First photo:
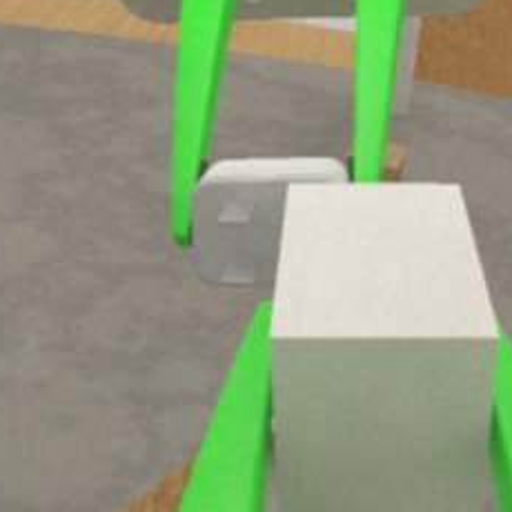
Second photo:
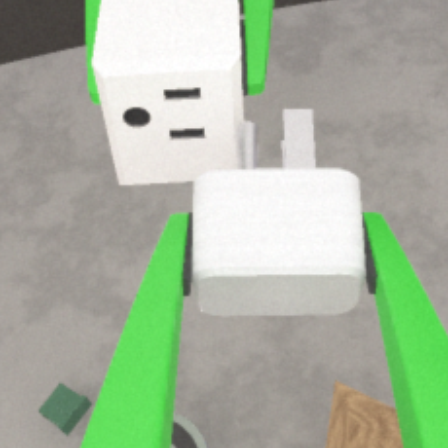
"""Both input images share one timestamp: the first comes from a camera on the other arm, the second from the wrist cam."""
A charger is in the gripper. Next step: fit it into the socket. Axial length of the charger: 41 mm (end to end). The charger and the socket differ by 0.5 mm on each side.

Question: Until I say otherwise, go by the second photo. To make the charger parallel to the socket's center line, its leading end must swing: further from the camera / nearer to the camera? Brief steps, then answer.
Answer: Leading end at (273, 125)
30 mm back along its center line: (277, 246)
If it were straight, that would be at (281, 230)
The difference has a component of 18.3 px further from the camera
At about 2.92 px/mm, that's 18.3 / 2.92 = 6.3 mm
Its rear end leans asin(6.3 / 30) = 12° that way, so its leading end points nearer to the camera
So: further

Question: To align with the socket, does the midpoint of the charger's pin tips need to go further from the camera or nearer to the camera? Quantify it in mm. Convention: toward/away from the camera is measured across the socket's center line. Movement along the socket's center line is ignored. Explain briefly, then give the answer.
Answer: The second photo: leading end at (273, 125), socket at (162, 115)
The first photo: leading end at (259, 252), socket at (383, 250)
Let g be the gap along the axis, d the offset away from the second photo's camera, and s the offset to the right in the second photo
s ≈ 25.1 mm
In the second photo it looks 1.0 mm out along the axis: 0.7 g + 0.71 d - 0.07 s = 1.0
In the first photo it looks 1.7 mm out along the axis: 0.45 g - 0.89 d + 0.04 s = 1.7
Solving: g = 3.1 mm, d = 0.8 mm
So: 0.8 mm nearer

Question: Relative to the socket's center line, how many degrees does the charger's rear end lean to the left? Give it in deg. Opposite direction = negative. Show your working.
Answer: Leading end at (273, 125)
30 mm back along its center line: (277, 246)
If it were straight, that would be at (281, 230)
The difference has a component of 2.8 px to the left
At about 4.83 px/mm, that's 2.8 / 4.83 = 0.6 mm
Its rear end leans asin(0.6 / 30) = 1° that way, so its leading end points to the right
So: 1

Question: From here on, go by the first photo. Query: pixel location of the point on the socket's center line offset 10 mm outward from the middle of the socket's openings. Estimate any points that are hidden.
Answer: (382, 229)

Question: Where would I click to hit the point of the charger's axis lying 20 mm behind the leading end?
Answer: (269, 229)

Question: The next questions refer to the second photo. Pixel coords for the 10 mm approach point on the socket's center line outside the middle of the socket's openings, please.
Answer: (160, 147)

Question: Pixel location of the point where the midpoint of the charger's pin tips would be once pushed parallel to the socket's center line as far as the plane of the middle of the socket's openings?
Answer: (272, 116)

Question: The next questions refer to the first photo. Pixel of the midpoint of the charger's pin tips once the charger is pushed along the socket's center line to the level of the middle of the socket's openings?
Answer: (258, 259)

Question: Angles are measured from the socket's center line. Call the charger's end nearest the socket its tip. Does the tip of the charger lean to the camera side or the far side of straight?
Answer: It leans to the camera side, by 12°.
